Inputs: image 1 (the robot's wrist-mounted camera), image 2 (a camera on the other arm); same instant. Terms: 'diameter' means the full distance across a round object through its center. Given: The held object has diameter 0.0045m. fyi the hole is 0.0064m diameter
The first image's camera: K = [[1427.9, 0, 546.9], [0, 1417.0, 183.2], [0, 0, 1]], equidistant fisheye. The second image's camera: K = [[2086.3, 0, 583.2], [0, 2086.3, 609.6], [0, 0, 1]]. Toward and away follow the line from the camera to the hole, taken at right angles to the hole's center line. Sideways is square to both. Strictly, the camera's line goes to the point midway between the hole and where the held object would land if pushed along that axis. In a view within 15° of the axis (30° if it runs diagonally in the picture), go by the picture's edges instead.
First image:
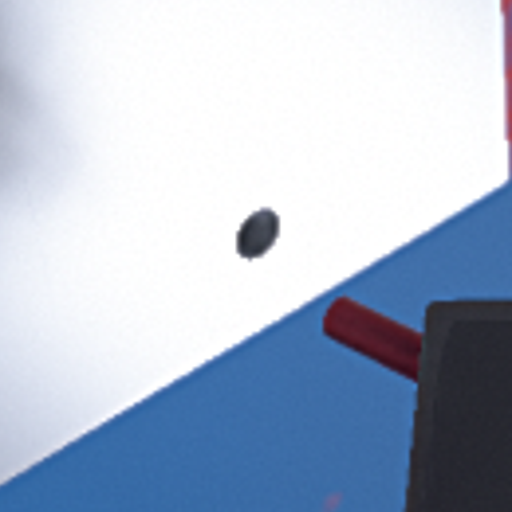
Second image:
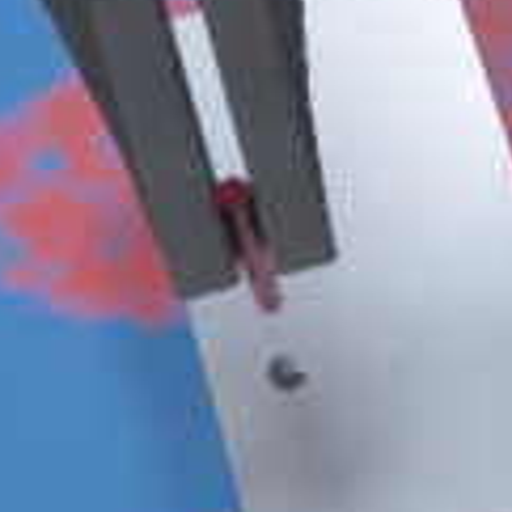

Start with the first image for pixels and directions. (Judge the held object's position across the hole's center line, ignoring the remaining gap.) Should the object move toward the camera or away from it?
away
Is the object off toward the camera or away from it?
toward
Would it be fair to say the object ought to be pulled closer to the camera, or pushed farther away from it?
pushed
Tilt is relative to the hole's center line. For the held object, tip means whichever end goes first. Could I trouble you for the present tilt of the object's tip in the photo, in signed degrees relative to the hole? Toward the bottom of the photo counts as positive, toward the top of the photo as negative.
+7°
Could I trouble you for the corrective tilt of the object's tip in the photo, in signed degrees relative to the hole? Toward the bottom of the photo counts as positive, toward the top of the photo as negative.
-7°
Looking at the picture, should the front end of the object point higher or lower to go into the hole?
higher
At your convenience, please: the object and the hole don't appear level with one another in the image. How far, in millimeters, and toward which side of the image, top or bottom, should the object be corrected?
Toward the top, 2 mm
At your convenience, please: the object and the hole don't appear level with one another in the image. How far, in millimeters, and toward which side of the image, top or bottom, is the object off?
Toward the bottom, 2 mm
